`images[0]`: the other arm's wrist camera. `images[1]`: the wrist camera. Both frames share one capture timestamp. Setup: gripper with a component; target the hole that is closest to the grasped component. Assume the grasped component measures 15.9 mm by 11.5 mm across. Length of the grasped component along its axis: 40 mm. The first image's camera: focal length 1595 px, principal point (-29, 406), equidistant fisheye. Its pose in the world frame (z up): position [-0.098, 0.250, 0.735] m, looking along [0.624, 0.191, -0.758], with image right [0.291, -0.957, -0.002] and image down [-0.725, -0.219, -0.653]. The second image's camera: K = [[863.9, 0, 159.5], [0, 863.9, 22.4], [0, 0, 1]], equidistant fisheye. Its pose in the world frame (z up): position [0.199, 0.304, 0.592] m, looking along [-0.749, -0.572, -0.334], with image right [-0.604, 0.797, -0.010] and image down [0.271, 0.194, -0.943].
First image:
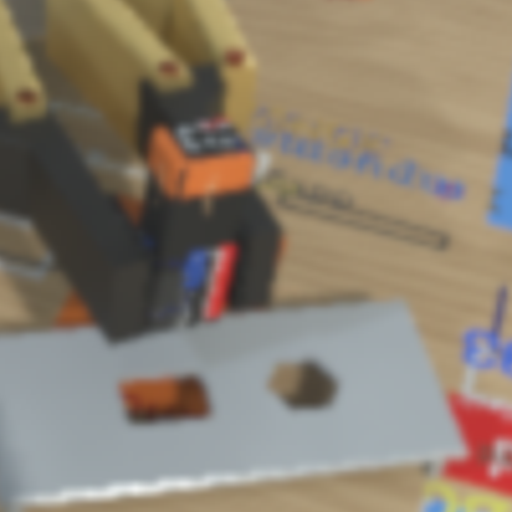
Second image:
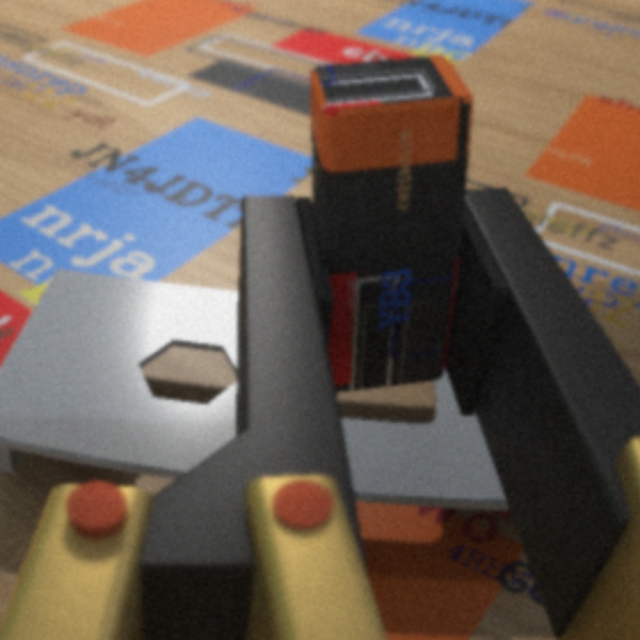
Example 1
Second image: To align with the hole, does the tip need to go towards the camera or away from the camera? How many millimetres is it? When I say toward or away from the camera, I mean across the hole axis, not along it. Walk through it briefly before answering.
The second image: tip at (376, 359), hole at (378, 390)
The first image: tip at (171, 310), hole at (165, 396)
Let g be the gap along the axis, d the offset away from the second image's camera, and s the offset to the right in the second image
s ≈ -1.0 mm
In the second image it looks 4.0 mm out along the axis: 0.73 g + 0.68 d = 4.0
In the first image it looks 16.6 mm out along the axis: 0.66 g - 0.73 d - 0.16 s = 16.6
Solving: g = 14.4 mm, d = -9.5 mm
Answer: away, 9.5 mm
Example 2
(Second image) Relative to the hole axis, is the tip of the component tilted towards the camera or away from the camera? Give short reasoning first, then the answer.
Tip at (376, 359)
30 mm back along its center line: (387, 164)
If it were straight, that would be at (406, 158)
The difference has a component of 7.8 px towards the camera
At about 4.2 px/mm, that's 7.8 / 4.2 = 1.9 mm
Its rear end leans asin(1.9 / 30) = 4° that way, so its tip points away from the camera
Answer: away
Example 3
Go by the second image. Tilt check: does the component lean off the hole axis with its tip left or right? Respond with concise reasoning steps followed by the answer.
Tip at (376, 359)
30 mm back along its center line: (387, 164)
If it were straight, that would be at (406, 158)
The difference has a component of 17.9 px left
At about 8.86 px/mm, that's 17.9 / 8.86 = 2.0 mm
Its rear end leans asin(2.0 / 30) = 4° that way, so its tip points right
Answer: right
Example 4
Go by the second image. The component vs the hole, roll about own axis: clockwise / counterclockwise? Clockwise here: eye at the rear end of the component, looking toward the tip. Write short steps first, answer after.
Across its tip, its midline runs from (320, 365) to (431, 352)
Matched to the hole, that would run from (319, 357) to (432, 360)
So it's rolled about 12° counterclockwise
Answer: counterclockwise
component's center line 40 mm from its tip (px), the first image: (204, 143)
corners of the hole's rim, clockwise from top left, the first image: (115, 376), (201, 368), (215, 417), (128, 426)
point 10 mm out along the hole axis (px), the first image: (170, 362)
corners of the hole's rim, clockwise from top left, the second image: (323, 357), (434, 366), (437, 425), (316, 415)
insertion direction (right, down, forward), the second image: [0.01, 0.94, 0.33]
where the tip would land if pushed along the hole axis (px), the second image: (362, 434)
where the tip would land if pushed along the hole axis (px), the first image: (165, 361)
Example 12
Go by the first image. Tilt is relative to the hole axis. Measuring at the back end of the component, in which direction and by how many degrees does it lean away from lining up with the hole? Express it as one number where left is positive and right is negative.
-3°
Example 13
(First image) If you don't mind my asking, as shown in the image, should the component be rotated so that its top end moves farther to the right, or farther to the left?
Its top end should move 3° farther to the left.
